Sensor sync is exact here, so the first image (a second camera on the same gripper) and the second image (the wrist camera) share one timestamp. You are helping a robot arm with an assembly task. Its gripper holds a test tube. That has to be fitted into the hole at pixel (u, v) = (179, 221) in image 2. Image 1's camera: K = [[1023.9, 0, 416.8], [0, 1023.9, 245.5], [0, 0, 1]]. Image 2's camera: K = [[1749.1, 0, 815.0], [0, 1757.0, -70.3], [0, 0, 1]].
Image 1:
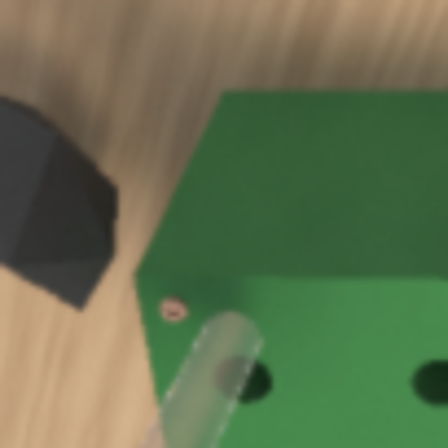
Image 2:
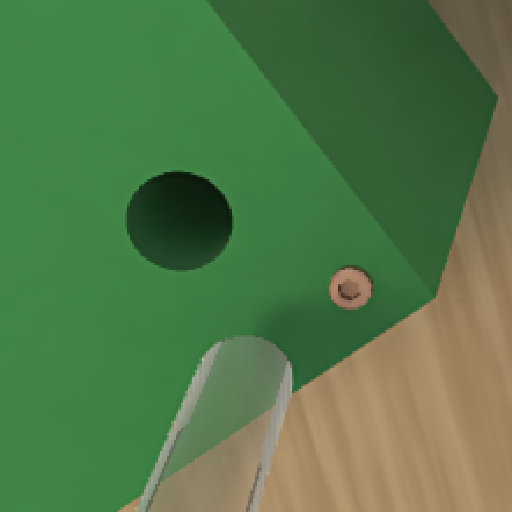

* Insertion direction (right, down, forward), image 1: [0.04, -0.53, 0.85]
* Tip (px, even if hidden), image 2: (245, 377)
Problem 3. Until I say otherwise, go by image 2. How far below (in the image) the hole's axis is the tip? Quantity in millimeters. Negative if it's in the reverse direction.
12.4
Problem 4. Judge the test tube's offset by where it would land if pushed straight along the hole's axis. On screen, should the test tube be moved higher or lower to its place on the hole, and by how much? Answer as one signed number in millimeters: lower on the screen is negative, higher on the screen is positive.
+12.4 mm
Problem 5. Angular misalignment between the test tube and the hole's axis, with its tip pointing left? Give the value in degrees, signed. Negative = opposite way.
5
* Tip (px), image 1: (233, 333)
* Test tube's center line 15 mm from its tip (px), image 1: (200, 401)
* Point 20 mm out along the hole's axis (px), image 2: (113, 307)
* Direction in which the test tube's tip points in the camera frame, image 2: [-0.18, -0.13, 0.97]
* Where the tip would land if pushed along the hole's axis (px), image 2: (261, 346)
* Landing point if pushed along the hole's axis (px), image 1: (242, 307)
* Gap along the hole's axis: 6.6 mm
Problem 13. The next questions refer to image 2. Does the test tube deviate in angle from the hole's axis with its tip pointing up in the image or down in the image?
Down
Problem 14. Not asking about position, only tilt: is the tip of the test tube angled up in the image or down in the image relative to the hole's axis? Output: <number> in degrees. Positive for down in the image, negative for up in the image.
3
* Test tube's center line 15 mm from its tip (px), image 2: (220, 447)
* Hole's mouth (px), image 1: (242, 380)
